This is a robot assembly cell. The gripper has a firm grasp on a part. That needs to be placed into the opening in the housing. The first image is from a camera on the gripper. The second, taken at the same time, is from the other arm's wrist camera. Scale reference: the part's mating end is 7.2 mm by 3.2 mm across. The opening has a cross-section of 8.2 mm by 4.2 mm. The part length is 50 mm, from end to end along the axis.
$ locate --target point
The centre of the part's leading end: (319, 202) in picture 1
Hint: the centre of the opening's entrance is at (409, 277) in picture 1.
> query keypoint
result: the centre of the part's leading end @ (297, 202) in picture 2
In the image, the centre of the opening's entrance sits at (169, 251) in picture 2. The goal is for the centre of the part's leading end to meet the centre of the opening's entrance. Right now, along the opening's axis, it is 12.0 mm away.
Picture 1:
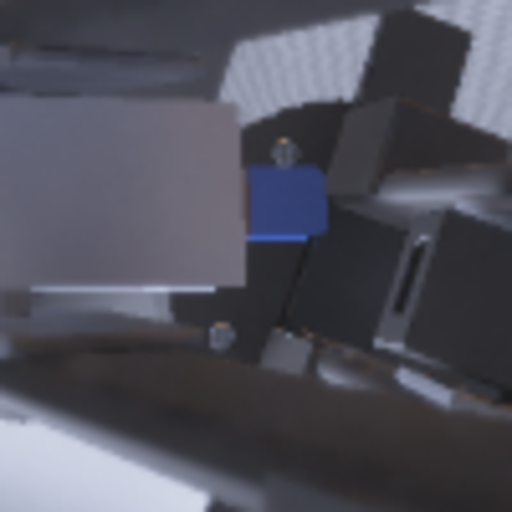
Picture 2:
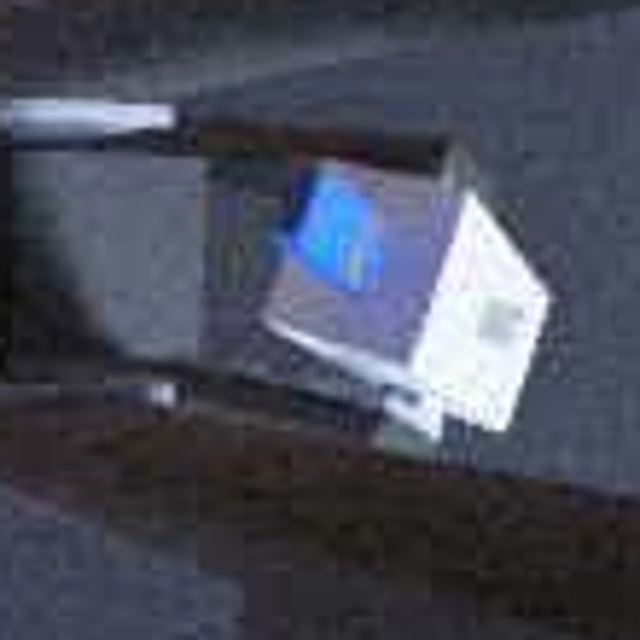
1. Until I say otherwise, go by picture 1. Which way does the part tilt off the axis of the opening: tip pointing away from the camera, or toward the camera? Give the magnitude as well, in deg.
Away, 28°
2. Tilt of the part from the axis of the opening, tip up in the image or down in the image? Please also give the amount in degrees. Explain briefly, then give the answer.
Tip at (319, 202)
30 mm back along its center line: (70, 201)
If it were straight, that would be at (58, 108)
The difference has a component of 80.7 px down in the image
At about 9.92 px/mm, that's 80.7 / 9.92 = 8.1 mm
Its back end leans asin(8.1 / 30) = 16° that way, so its tip points up in the image
Final answer: Up, 16°
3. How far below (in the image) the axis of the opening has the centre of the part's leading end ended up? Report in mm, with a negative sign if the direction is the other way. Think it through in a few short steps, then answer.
Tip at (319, 202), opening at (409, 277)
Gap along the axis ≈ 12.0 mm
Pushed straight in, it lands at (417, 239)
Its miss has a component of 38.3 px up in the image
Scale that way ≈ 9.33 px/mm
Offset = 38.3 / 9.33 = 4.1 mm
Final answer: -4.1
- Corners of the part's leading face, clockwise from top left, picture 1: (310, 177), (325, 174), (327, 228), (313, 230)
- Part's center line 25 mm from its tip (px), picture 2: (396, 285)
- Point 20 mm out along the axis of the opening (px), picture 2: (357, 252)
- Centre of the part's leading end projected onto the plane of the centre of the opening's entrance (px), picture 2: (180, 199)
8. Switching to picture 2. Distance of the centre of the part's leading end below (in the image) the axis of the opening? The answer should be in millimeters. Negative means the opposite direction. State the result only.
-4.3
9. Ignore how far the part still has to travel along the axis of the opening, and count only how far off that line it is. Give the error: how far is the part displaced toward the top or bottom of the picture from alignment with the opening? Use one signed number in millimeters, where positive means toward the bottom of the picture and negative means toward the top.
-4.3 mm
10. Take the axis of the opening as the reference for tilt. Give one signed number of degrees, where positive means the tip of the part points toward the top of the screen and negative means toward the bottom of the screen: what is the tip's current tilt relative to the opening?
18
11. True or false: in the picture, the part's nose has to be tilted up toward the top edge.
False
